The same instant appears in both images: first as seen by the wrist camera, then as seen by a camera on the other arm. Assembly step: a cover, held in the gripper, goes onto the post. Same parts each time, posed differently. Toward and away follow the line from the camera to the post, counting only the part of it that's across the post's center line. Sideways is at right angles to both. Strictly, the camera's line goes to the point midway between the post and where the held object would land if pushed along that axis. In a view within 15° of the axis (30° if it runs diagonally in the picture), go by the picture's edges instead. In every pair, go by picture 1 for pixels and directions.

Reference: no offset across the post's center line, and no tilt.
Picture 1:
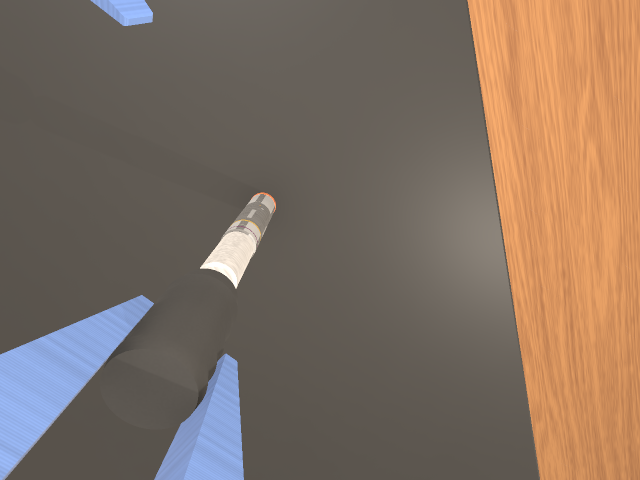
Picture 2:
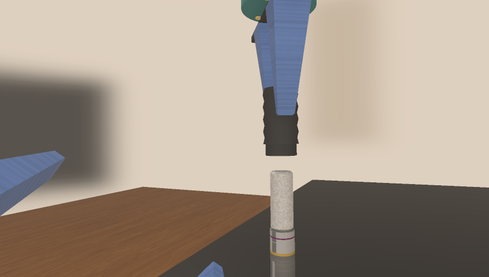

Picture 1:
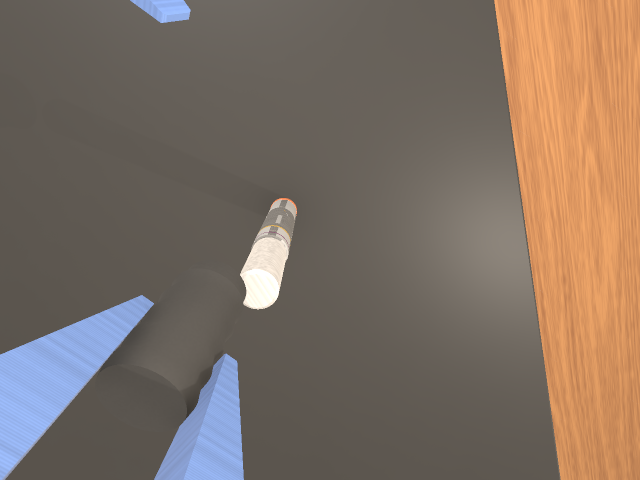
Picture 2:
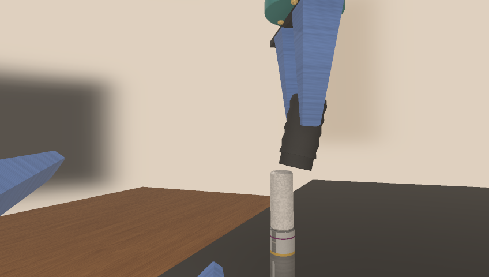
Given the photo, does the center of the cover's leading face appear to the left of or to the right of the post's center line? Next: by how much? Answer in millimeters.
14.7 mm left
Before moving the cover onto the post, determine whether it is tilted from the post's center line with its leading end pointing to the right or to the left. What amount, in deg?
3° right
